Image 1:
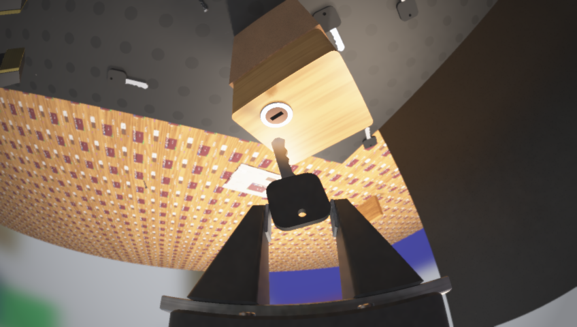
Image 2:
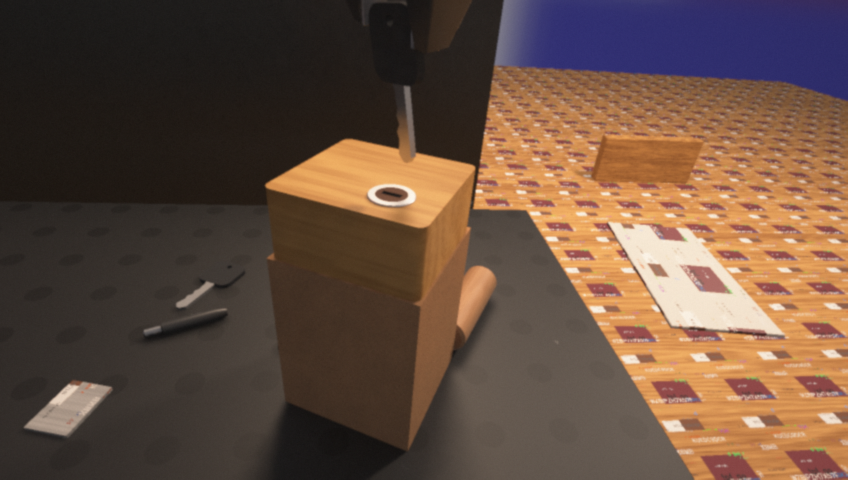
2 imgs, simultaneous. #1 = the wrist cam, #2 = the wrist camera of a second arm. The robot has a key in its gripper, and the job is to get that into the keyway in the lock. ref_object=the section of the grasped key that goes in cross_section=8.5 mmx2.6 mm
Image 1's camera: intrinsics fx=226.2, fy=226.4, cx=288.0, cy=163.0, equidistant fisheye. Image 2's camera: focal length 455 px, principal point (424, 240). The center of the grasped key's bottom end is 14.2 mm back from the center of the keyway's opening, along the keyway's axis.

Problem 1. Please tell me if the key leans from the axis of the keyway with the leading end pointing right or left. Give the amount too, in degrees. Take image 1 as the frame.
Left, 6 deg
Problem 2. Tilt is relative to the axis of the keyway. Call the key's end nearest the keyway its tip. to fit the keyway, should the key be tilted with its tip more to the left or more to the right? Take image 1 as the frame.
right
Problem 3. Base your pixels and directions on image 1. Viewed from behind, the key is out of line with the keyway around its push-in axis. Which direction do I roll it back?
Counterclockwise
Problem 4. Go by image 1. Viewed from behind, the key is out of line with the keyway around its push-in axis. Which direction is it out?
Clockwise
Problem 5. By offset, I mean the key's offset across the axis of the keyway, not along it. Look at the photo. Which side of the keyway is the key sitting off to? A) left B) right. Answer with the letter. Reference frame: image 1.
A
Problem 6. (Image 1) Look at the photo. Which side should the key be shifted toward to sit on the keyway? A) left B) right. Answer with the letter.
B
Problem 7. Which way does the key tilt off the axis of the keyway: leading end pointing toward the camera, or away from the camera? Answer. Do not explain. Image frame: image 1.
Away
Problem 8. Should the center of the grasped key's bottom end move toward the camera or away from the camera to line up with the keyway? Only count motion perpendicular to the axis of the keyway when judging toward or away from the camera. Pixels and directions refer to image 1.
Toward
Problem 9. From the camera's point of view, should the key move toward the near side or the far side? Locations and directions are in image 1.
Toward the near side.
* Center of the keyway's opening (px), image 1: (276, 115)
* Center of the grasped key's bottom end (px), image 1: (277, 139)
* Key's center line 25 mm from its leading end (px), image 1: (287, 169)
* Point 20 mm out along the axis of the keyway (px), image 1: (280, 139)
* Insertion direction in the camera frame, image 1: [-0.15, -0.79, 0.59]
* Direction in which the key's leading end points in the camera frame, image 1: [-0.24, -0.71, 0.67]
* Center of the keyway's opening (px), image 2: (391, 194)
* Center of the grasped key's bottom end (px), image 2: (407, 161)
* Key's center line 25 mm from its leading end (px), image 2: (401, 100)
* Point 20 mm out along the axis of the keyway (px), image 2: (393, 149)
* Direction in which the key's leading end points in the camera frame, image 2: [0.08, 0.85, 0.51]
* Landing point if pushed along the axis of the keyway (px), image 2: (406, 192)
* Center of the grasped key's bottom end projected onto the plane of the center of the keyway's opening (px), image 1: (274, 123)
